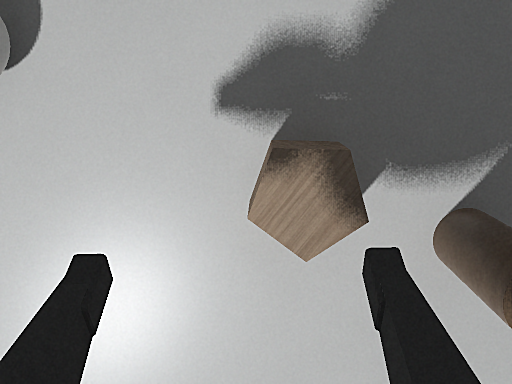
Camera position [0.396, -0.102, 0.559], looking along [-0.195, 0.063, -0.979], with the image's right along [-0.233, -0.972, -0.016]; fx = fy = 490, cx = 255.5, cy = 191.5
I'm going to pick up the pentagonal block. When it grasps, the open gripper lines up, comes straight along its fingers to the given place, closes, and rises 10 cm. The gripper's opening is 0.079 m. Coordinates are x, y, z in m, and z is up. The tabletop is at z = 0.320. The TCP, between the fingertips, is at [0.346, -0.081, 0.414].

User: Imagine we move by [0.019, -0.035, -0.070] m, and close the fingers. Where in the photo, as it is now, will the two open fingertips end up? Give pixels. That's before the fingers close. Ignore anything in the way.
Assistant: [221, 153] and [401, 148]

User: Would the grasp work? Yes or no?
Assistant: Yes

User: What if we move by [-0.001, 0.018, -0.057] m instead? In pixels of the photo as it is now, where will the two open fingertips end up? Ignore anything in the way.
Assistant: [111, 231] and [295, 226]

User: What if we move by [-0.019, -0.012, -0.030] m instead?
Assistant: [179, 278] and [388, 273]
